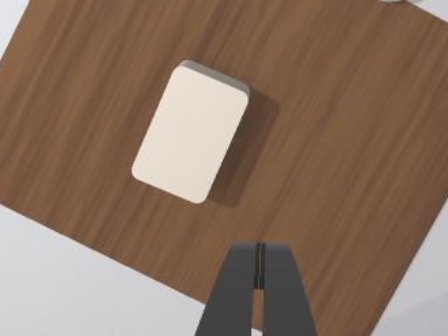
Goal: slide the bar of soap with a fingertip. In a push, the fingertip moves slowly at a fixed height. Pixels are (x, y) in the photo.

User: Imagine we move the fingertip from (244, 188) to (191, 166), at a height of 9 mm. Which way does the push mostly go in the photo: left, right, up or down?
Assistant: left

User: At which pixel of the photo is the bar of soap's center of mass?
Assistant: (192, 129)

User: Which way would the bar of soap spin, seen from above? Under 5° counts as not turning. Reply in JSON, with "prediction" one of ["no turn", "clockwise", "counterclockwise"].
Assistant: {"prediction": "clockwise"}
